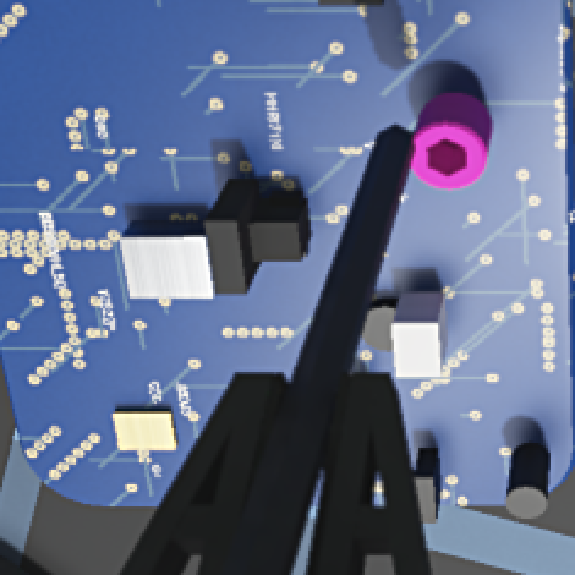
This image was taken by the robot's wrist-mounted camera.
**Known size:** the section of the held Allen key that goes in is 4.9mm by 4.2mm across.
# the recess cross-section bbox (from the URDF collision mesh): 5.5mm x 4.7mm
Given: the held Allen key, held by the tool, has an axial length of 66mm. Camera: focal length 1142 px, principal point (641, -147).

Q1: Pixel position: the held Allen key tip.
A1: (397, 139)
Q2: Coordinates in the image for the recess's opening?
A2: (446, 157)
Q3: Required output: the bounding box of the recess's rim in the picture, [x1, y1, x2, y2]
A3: [426, 138, 467, 176]
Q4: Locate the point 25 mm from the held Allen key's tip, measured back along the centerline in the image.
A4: (347, 293)
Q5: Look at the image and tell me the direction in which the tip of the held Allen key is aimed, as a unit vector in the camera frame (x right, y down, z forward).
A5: [-0.01, -0.34, 0.94]
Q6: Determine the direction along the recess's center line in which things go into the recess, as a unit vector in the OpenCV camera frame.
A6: [0.00, -0.33, 0.94]
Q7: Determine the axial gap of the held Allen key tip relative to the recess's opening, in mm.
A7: 2
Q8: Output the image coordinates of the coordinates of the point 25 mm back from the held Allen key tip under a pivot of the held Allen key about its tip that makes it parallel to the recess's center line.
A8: (344, 290)
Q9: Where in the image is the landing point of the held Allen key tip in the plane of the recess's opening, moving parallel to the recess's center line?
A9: (400, 130)
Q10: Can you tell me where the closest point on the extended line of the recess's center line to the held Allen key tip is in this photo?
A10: (444, 167)
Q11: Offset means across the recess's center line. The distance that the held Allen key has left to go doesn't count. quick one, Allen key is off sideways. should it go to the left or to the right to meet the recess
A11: to the right
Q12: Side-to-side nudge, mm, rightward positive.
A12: 6 mm
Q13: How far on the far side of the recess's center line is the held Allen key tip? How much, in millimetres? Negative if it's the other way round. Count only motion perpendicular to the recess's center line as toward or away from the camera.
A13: -2
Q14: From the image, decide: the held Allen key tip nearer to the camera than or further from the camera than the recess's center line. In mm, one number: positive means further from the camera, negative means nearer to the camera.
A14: -2
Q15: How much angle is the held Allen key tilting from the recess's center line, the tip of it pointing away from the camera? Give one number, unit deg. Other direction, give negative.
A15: -1
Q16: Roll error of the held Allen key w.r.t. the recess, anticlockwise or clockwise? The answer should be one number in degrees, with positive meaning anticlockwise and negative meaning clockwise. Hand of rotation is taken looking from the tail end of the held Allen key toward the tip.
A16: 0
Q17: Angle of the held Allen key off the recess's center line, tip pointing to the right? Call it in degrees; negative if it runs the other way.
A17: -1
